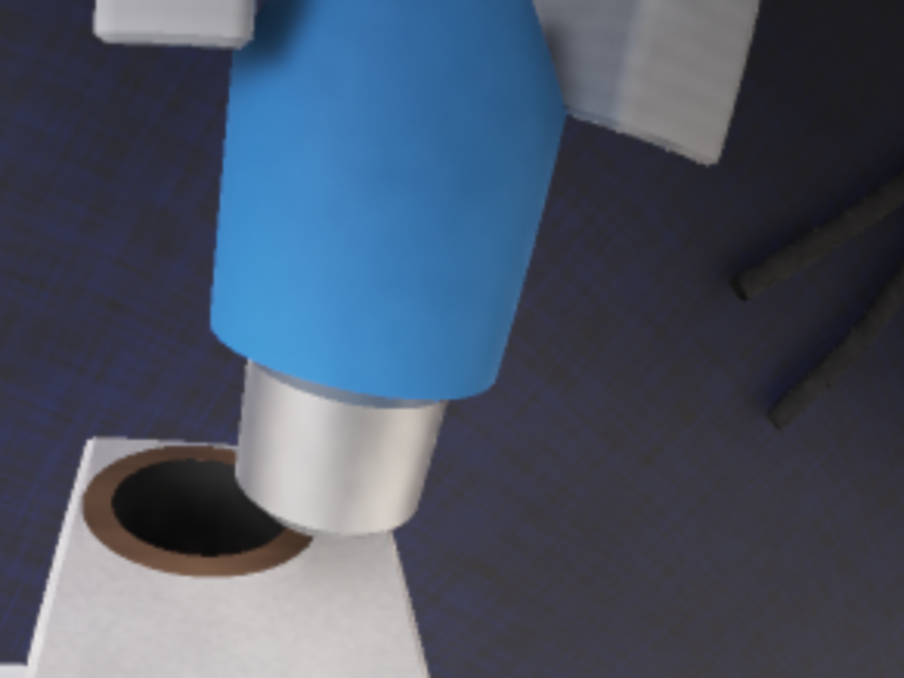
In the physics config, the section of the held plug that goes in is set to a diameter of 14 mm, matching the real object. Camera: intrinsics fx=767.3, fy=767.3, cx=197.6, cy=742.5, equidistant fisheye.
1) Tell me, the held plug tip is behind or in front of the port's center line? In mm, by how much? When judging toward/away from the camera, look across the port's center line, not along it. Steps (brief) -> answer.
Tip at (323, 502), port at (201, 503)
Gap along the axis ≈ 2.9 mm
Pushed straight in, it lands at (317, 531)
Its miss has a component of 11.4 px toward the viewer
Scale that way ≈ 6.91 px/mm
Offset = 11.4 / 6.91 = 1.6 mm
=> in front, 1.6 mm
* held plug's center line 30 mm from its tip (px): (395, 108)
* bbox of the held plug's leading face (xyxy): [260, 469, 385, 539]
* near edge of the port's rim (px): (187, 555)
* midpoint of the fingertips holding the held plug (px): (400, 70)
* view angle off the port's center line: 56°
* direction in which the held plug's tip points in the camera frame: [-0.06, 0.62, 0.78]
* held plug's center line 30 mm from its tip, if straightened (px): (395, 108)
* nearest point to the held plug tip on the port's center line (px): (203, 473)
